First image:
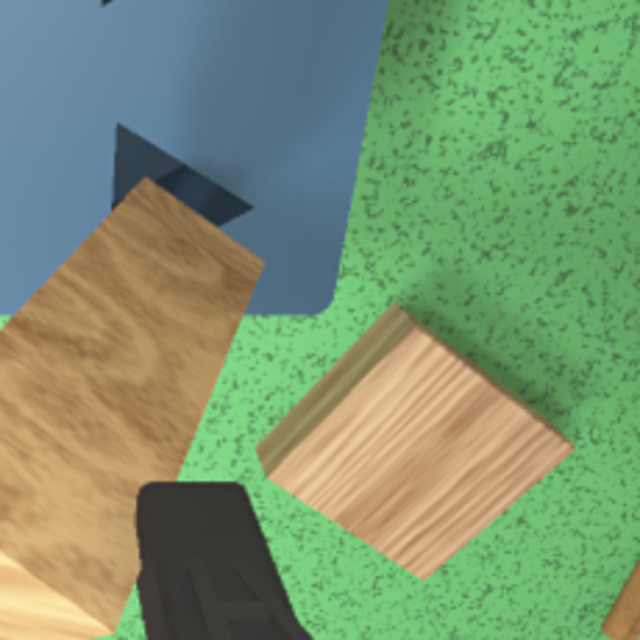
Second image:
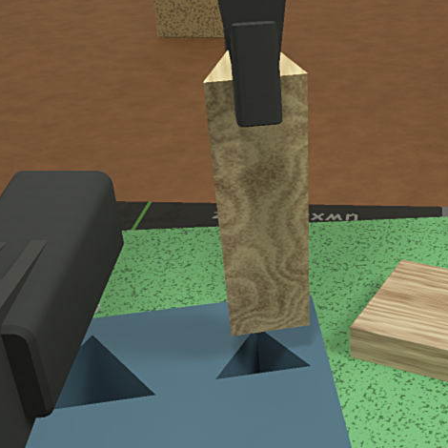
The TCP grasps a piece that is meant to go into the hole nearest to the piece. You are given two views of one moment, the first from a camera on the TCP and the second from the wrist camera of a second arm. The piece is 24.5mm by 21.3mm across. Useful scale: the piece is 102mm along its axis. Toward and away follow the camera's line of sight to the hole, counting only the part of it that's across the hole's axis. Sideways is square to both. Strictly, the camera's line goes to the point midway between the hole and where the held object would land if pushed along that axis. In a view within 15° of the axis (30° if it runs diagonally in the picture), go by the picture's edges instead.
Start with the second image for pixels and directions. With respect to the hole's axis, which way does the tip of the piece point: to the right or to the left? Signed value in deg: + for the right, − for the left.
-0.2
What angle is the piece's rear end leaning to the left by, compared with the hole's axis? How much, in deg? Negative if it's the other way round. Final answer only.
-0.2
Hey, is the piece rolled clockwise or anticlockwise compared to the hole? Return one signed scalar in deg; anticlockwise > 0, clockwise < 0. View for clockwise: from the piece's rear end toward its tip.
0.0
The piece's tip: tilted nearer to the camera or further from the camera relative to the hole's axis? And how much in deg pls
further, 19.7 deg
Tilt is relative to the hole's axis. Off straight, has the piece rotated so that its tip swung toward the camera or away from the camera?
Away from the camera
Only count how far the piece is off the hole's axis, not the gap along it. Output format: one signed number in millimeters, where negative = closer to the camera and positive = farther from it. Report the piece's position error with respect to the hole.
2.0
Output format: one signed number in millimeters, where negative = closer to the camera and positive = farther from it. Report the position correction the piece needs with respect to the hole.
-2.0
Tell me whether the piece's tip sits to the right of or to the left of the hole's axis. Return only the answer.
right
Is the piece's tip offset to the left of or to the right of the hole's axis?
right
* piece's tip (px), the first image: (180, 252)
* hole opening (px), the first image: (159, 207)
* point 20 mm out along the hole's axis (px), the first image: (175, 242)
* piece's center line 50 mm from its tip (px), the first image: (106, 366)
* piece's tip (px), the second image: (268, 312)
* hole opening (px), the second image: (261, 356)
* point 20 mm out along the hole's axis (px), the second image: (257, 304)
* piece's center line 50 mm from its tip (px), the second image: (261, 205)
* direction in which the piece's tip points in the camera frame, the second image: [-0.06, 0.72, 0.69]
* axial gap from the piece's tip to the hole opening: 15.2 mm
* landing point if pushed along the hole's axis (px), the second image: (270, 351)
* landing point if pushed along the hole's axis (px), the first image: (168, 225)
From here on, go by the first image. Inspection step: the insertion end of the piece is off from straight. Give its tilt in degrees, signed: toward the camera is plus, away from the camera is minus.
-10.4°
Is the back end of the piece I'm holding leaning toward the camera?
Yes.
